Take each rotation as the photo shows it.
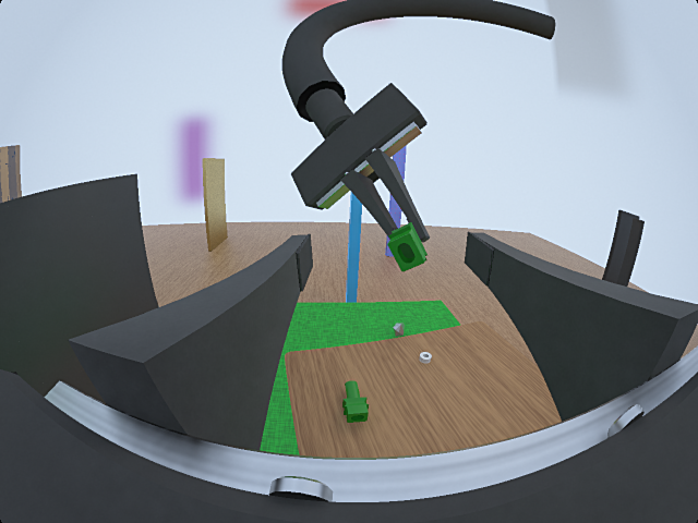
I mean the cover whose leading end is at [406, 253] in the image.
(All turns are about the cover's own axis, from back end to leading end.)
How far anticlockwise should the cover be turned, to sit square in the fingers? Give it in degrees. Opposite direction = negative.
+9.0
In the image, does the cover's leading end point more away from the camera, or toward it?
toward
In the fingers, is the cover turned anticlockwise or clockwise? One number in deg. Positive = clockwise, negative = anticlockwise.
+9.0
